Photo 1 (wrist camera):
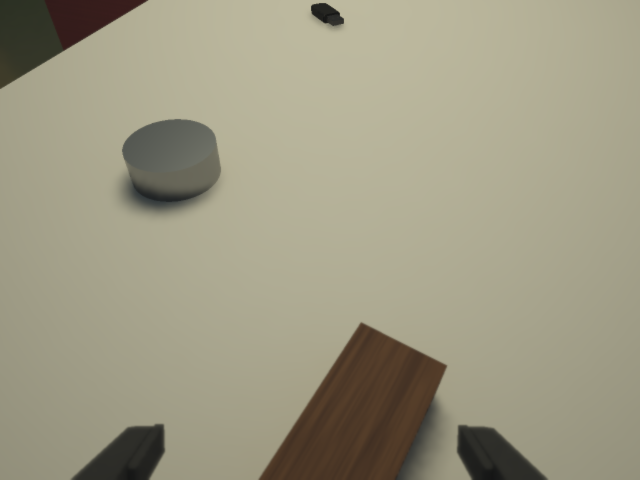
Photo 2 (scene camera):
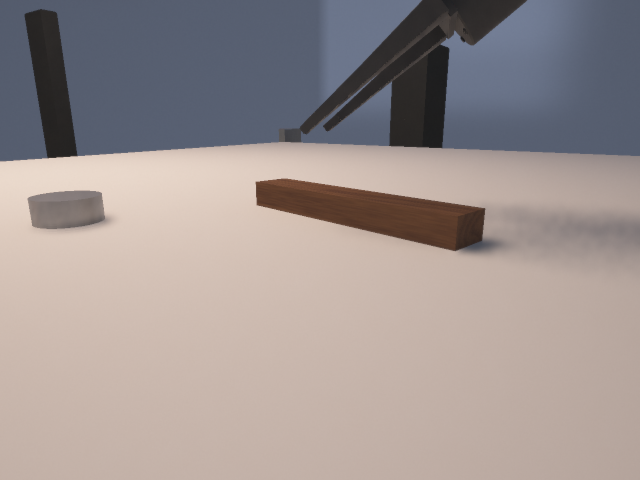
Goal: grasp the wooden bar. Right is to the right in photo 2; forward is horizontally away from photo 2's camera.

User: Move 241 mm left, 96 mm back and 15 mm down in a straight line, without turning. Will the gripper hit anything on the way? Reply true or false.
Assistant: false
